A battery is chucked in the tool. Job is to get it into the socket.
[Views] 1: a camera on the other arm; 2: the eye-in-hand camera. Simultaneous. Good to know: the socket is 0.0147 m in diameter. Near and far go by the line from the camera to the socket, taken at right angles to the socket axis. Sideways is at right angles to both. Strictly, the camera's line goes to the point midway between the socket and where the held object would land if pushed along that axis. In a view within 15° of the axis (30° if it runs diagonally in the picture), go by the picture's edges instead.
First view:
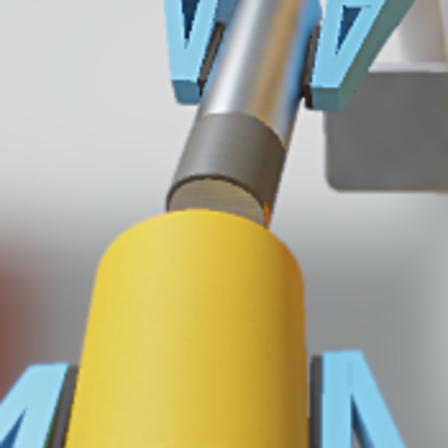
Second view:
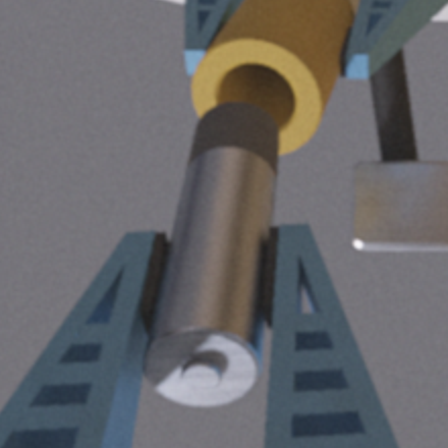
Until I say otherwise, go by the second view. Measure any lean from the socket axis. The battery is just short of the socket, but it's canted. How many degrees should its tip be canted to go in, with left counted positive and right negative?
-11.4°

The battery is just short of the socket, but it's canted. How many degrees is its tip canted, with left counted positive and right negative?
+11.4°
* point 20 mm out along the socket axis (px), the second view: (225, 155)
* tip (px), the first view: (217, 215)
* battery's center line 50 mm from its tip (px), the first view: (280, 7)
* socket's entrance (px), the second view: (256, 99)
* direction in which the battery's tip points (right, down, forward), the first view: [-0.07, 0.70, -0.71]
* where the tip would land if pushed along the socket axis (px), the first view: (212, 296)
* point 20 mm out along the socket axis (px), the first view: (208, 189)
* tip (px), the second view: (237, 136)
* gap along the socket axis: 16 mm
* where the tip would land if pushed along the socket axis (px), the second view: (261, 92)

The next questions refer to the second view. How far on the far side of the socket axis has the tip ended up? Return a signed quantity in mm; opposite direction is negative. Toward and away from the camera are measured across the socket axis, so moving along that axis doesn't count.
-2

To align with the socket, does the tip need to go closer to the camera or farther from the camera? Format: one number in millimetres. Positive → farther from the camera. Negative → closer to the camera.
2
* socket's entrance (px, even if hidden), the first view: (201, 288)

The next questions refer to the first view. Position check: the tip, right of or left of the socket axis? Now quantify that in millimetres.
right, 1 mm
